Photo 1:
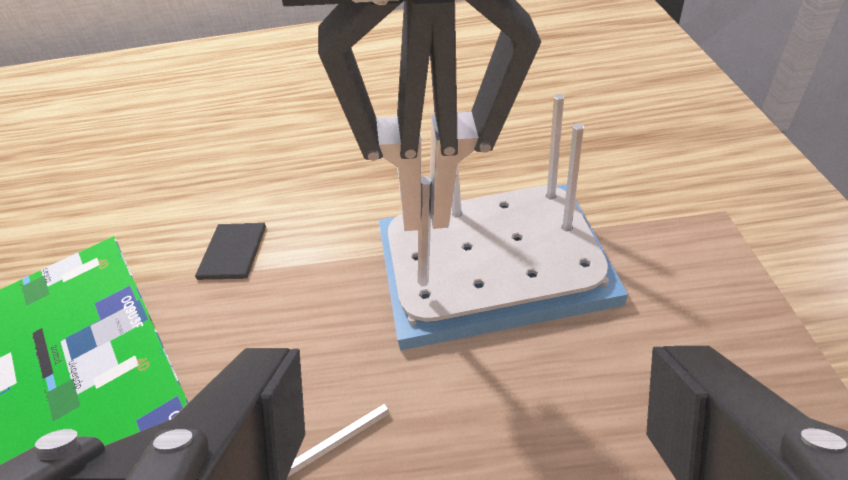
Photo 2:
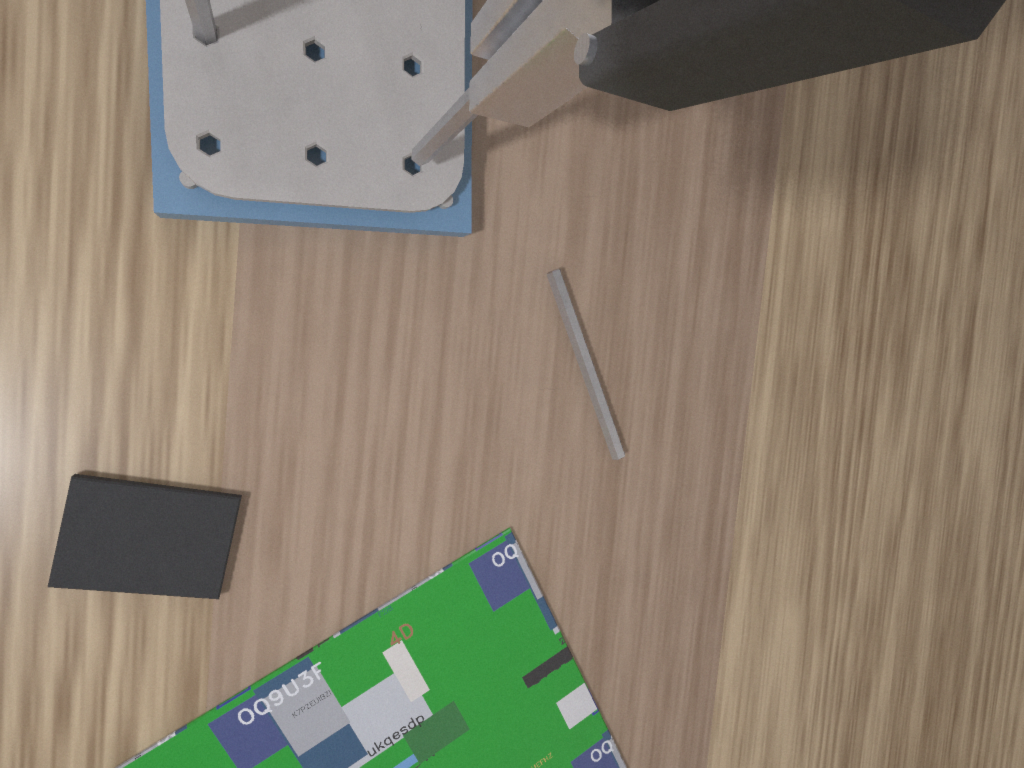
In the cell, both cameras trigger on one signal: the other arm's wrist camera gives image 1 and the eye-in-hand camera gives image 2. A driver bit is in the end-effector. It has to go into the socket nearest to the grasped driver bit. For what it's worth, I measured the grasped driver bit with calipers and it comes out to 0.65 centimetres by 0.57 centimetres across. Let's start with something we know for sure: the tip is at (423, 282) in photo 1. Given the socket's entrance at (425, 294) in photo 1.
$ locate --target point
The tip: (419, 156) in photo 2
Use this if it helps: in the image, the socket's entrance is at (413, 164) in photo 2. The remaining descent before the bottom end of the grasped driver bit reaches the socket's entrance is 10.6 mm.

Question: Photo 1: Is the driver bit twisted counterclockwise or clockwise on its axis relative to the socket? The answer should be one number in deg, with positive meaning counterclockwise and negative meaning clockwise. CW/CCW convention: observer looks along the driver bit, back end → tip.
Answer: -3

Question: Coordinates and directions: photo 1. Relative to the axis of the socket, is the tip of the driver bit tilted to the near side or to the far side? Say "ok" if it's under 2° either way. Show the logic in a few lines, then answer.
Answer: If it were straight, the driver bit would be seen about 40° from end-on
It's seen about 34° from end-on
Its back end leans 40 - 34 = 6° to the near side, so its tip points to the far side
Answer: Far side

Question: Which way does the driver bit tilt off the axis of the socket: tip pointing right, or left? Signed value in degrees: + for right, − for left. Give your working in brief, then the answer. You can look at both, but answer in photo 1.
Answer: Tip at (423, 282)
50 mm back along its center line: (424, 228)
If it were straight, that would be at (413, 220)
The difference has a component of 9.8 px right
At about 1.95 px/mm, that's 9.8 / 1.95 = 5.0 mm
Its back end leans asin(5.0 / 50) = 6° that way, so its tip points left
Answer: -6
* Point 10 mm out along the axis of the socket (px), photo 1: (423, 283)
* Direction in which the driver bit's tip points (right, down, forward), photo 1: [-0.01, 0.62, 0.79]
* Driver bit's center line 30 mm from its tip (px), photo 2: (454, 121)
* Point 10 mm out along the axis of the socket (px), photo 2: (419, 157)
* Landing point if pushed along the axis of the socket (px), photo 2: (413, 164)
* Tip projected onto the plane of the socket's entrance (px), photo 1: (425, 294)
